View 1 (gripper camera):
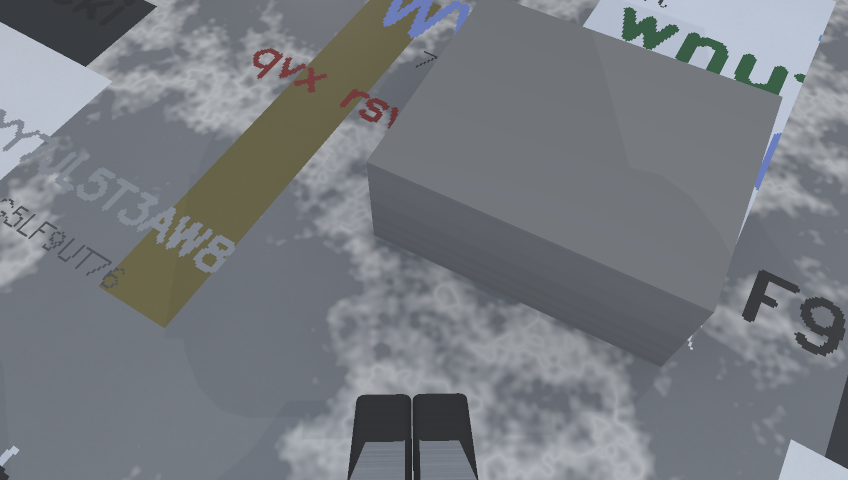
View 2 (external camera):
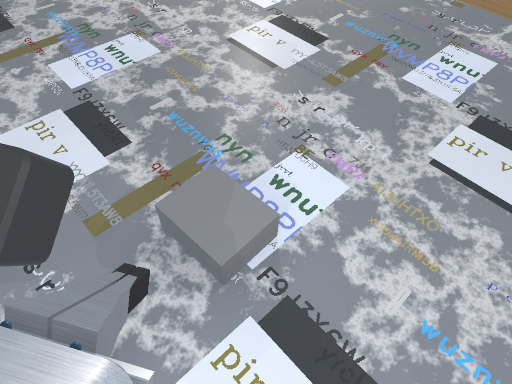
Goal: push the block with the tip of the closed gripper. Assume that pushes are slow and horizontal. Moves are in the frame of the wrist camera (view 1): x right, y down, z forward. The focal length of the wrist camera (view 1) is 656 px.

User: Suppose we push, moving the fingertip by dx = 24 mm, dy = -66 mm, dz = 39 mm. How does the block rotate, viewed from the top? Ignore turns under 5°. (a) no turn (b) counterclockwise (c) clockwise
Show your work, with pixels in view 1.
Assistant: The push goes from (412, 437) to (516, 105).
In view 1, it goes mostly up.
The center of mass is at (568, 169). Projected to the push's height, it's at (571, 160).
The push's line passes left of the center of mass.
Pushing up, left of the center of mass, turns it clockwise.
Answer: c
